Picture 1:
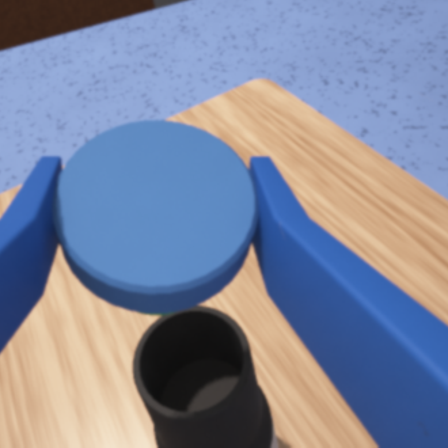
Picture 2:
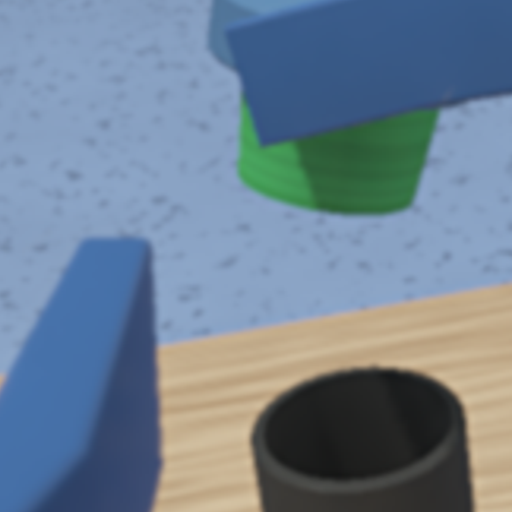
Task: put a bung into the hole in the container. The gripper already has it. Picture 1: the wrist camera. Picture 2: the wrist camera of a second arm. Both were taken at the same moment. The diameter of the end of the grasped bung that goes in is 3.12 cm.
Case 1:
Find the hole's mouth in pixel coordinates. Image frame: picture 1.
(190, 357)

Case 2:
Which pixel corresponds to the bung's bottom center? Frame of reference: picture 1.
(155, 260)

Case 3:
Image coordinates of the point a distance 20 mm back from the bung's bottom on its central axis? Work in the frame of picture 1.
(155, 218)

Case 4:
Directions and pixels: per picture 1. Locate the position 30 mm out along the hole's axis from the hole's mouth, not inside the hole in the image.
(170, 297)

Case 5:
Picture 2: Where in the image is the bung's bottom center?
(326, 184)

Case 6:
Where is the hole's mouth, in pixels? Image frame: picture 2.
(357, 423)

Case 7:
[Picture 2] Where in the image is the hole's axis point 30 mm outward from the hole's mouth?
(338, 268)

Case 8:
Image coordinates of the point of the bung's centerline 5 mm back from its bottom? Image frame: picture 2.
(331, 154)

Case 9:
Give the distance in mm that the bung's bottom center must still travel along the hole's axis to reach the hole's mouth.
45.3 mm

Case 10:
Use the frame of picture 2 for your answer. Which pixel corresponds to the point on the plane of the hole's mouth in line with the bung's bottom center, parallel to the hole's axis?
(357, 425)

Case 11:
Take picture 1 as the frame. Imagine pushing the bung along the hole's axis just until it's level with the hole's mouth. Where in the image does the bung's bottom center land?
(189, 357)

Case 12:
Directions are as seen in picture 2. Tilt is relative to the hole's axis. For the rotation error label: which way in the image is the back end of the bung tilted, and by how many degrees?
Right, 16°

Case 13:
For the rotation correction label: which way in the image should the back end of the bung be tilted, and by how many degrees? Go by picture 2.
Left, 16°

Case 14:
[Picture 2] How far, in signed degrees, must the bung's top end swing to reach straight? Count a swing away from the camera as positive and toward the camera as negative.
-8°

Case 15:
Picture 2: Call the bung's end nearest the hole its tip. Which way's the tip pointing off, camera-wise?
Toward the camera.

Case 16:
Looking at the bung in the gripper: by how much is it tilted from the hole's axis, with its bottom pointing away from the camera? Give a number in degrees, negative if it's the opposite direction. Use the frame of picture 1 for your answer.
16

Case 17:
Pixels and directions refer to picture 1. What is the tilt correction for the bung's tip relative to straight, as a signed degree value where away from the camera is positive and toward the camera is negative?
-16°

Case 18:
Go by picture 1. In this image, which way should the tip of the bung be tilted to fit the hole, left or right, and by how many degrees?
Right, 9 degrees
